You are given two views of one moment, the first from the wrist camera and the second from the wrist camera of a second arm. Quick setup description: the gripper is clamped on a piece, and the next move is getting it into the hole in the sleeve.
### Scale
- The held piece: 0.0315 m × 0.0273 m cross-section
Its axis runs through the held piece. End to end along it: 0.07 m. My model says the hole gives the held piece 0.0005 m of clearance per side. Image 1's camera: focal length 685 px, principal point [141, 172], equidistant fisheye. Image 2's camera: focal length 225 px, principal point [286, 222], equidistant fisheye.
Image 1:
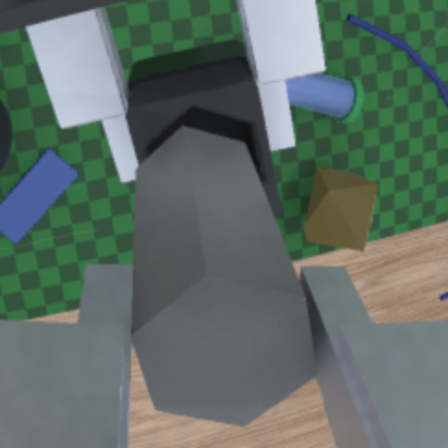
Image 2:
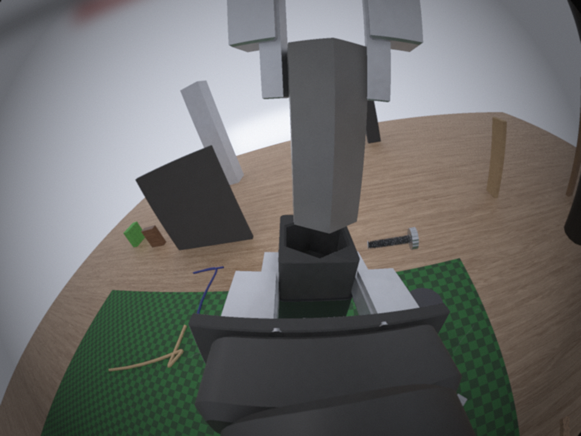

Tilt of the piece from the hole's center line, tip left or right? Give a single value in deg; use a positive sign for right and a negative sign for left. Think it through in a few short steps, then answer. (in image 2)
Tip at [323, 213]
50 mm back along its center line: [325, 98]
If it were straight, that would be at [331, 98]
The difference has a component of 5.2 px left
At about 2.65 px/mm, that's 5.2 / 2.65 = 2.0 mm
Its tail end leans asin(2.0 / 50) = 2° that way, so its tip points right
Answer: 2
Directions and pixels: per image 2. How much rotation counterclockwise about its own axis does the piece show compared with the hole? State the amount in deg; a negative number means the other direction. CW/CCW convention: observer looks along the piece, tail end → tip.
1
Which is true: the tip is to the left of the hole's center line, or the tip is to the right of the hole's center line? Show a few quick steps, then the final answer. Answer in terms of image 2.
Tip at [323, 213], hole at [315, 234]
Gap along the axis ≈ 11.5 mm
Pushed straight in, it lands at [321, 234]
Its miss has a component of 5.6 px right
Scale that way ≈ 2.08 px/mm
Offset = 5.6 / 2.08 = 2.7 mm
Answer: Right
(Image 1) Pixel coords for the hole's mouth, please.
[206, 164]
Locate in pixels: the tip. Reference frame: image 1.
[197, 184]
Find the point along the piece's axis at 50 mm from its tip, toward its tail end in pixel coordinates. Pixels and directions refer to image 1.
[215, 290]
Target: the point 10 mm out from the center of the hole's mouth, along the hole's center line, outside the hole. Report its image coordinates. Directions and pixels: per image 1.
[207, 179]
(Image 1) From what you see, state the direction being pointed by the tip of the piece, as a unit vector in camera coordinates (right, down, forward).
[0.01, -0.37, 0.93]
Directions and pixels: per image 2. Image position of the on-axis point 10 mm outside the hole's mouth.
[317, 216]
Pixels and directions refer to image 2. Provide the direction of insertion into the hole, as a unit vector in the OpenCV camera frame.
[0.00, 0.85, 0.52]
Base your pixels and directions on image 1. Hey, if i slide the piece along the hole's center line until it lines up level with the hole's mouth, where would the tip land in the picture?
[195, 167]
